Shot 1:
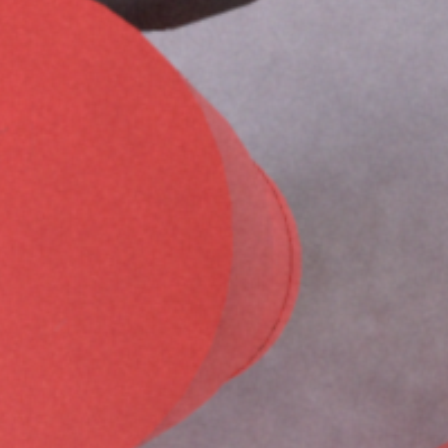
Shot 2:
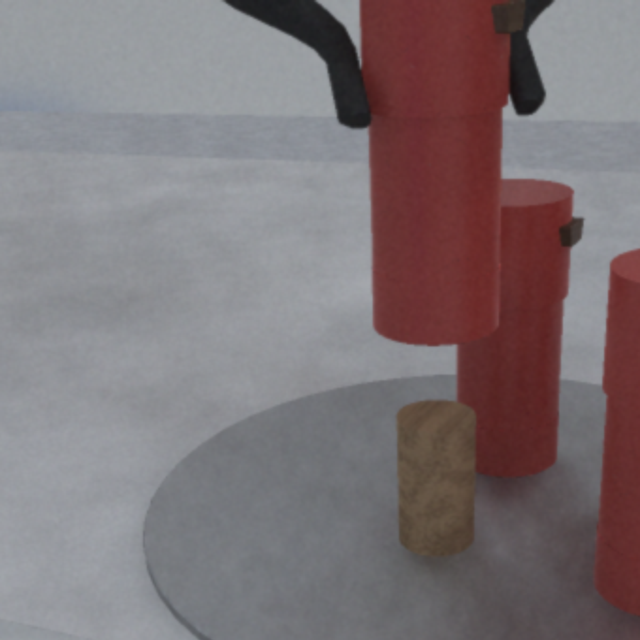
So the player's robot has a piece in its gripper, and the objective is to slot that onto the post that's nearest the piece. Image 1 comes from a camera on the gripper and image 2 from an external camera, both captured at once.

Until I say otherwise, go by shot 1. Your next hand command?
It's lined up and straight, so push it straight on.
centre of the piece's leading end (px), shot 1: [157, 260]
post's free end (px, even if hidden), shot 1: [187, 264]
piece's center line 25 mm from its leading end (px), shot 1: [112, 254]
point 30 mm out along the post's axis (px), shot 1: [144, 259]
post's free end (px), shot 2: [435, 415]
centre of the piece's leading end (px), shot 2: [435, 324]
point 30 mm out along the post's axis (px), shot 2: [435, 288]
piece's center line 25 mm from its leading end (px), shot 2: [435, 211]
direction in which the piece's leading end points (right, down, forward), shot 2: [0.06, 0.90, 0.43]
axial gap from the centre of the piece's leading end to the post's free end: 21.8 mm
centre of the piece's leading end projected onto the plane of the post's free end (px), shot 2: [435, 415]
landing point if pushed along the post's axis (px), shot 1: [187, 264]
